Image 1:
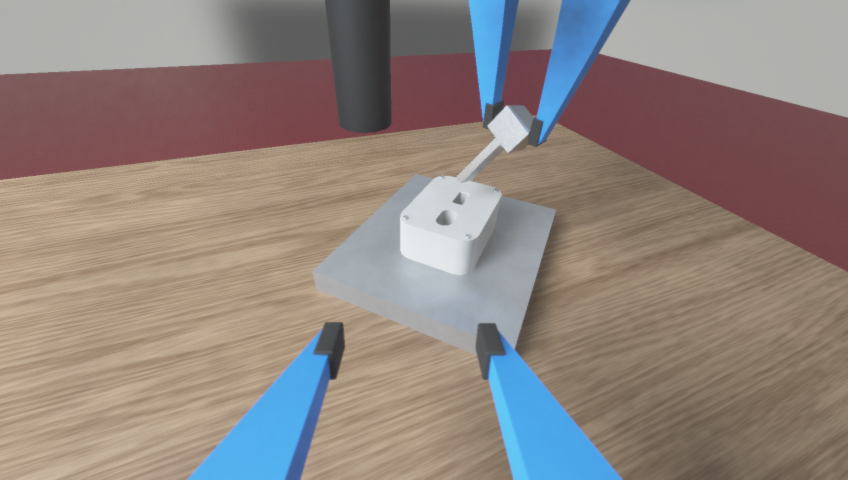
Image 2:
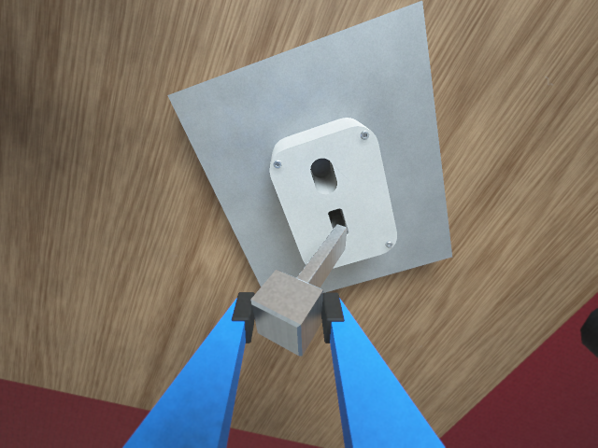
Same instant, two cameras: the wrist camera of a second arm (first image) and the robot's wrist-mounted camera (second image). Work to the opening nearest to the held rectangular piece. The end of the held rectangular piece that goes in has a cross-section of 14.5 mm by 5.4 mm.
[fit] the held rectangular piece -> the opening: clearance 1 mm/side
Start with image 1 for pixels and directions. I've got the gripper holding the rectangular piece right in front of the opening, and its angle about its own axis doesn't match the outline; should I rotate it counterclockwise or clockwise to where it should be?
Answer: Rotate it 20° counterclockwise.

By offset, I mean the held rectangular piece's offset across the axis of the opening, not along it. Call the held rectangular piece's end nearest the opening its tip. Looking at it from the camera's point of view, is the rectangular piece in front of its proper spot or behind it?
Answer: front

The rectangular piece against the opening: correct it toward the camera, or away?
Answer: away

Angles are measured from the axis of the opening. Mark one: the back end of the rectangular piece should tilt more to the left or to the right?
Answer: left

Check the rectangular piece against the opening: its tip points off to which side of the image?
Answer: Left

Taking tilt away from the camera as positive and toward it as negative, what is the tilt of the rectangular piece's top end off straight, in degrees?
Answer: -10°
